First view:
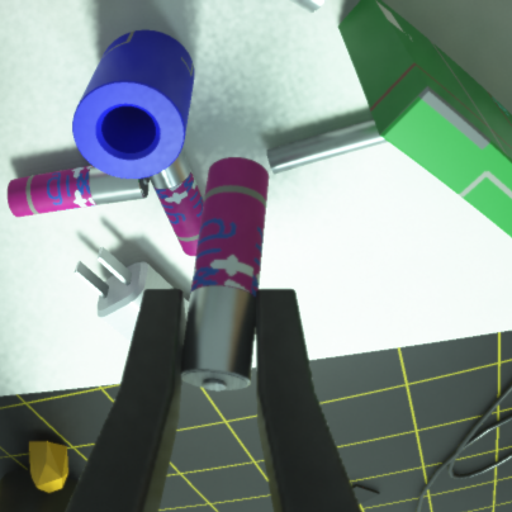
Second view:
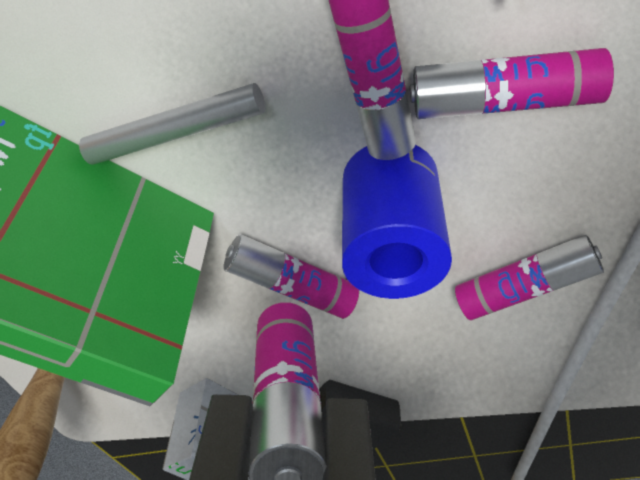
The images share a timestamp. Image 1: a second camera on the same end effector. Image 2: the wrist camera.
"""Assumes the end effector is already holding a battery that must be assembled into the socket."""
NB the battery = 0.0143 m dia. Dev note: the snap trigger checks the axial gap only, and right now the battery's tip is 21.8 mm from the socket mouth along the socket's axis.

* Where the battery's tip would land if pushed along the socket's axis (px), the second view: (290, 263)
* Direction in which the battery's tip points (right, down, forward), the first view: [0.09, -0.92, 0.39]
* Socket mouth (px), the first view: (127, 132)
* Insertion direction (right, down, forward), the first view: [-0.01, -0.73, 0.69]
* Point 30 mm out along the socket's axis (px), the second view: (403, 354)
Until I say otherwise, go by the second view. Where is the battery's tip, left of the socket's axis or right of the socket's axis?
Left
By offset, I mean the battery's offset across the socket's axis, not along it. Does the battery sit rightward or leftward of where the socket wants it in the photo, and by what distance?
Leftward, 30 mm
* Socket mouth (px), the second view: (396, 264)
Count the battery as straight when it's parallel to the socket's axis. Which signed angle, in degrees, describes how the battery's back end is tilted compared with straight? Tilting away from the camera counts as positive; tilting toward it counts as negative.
-20°
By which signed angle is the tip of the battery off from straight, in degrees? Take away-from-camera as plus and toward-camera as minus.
+20°
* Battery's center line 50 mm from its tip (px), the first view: (214, 381)
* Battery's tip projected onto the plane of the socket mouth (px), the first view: (239, 128)
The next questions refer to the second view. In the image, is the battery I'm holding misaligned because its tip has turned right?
No
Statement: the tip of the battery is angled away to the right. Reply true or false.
false
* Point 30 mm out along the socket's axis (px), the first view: (107, 198)
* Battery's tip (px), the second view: (284, 325)
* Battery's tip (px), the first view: (238, 174)
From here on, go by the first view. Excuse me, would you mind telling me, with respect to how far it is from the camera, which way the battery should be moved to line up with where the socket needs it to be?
Farther from the camera
